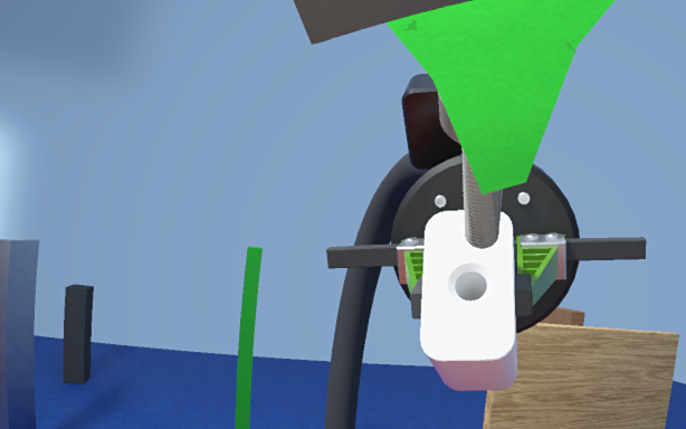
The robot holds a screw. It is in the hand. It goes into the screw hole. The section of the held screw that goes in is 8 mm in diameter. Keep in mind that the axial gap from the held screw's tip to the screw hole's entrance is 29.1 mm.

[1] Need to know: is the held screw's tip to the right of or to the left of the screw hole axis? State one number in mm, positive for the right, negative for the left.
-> 5.2
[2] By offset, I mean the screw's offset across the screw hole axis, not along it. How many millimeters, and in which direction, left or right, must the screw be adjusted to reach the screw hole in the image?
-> 5.2 mm, left
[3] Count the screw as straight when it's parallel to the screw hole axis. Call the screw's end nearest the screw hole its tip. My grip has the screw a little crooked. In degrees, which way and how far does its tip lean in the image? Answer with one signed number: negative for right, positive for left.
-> 5°
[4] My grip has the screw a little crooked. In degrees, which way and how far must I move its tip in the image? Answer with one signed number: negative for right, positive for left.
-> -5°
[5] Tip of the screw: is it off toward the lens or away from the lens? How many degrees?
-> Toward the lens, 3°
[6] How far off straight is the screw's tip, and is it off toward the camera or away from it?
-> 3°, toward the camera
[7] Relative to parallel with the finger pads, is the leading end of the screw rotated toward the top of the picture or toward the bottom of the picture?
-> down
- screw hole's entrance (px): (470, 283)
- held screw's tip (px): (482, 234)
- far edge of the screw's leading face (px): (479, 221)
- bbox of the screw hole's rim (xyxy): [454, 268, 486, 298]
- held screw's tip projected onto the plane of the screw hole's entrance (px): (489, 283)
